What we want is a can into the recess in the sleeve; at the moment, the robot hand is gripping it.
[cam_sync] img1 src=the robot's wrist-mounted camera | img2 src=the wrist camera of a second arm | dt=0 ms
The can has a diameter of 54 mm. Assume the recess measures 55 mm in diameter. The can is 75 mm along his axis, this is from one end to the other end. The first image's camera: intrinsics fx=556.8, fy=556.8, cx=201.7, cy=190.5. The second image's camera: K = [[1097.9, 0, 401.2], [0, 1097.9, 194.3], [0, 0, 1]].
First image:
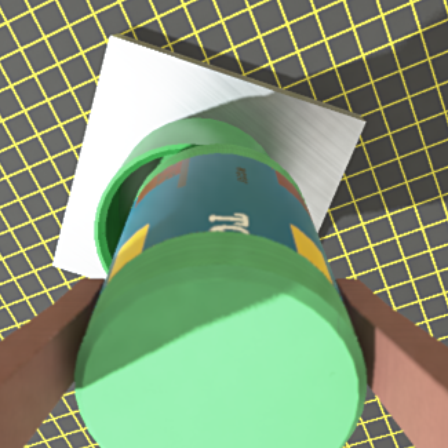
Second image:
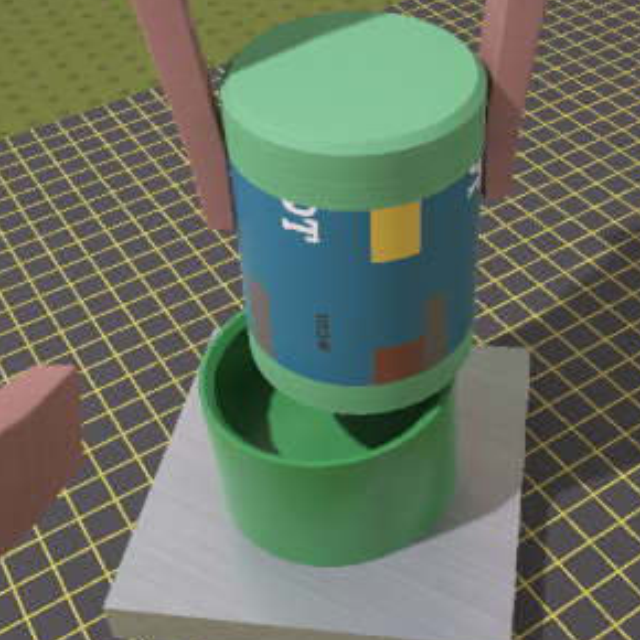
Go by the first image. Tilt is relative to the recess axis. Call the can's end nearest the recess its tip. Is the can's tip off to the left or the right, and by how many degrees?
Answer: The left, 3°

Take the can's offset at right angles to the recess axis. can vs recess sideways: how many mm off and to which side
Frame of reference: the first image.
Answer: 8 mm, right

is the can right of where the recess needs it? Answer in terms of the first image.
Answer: yes

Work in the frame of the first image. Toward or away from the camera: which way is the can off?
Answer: Toward the camera
